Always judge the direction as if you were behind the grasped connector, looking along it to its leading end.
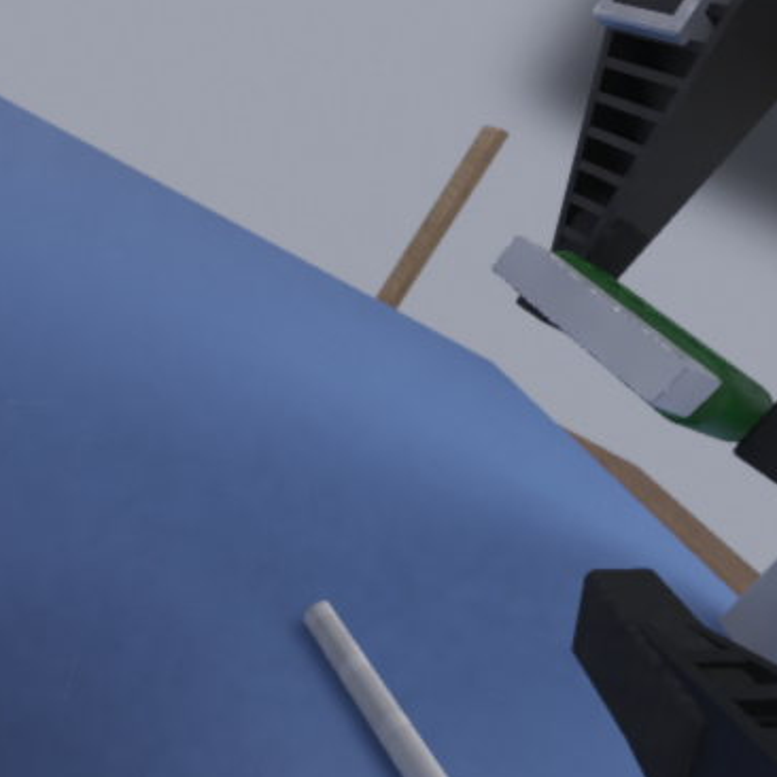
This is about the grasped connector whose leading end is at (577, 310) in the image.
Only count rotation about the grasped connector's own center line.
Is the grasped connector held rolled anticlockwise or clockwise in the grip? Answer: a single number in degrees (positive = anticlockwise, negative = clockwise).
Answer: +5
